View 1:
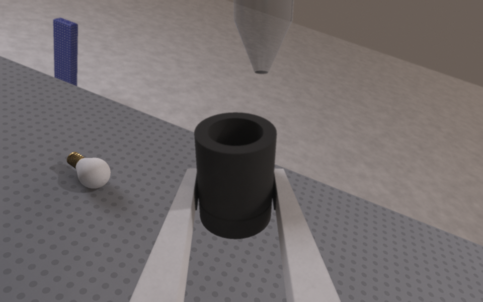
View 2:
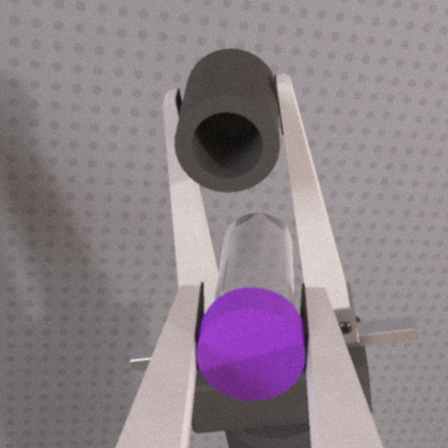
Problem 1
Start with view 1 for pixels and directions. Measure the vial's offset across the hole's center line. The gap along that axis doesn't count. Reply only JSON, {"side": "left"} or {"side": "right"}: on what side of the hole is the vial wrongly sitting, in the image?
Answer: {"side": "right"}
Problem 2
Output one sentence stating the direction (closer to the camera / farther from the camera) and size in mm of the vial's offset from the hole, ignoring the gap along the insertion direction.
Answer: The vial is 10.5 mm closer to the camera.
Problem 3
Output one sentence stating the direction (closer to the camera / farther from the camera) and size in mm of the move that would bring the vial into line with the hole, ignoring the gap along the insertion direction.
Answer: Move it 10.5 mm farther from the camera.
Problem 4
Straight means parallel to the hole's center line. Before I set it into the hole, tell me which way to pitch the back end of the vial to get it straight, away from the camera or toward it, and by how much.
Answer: Toward the camera by 8°
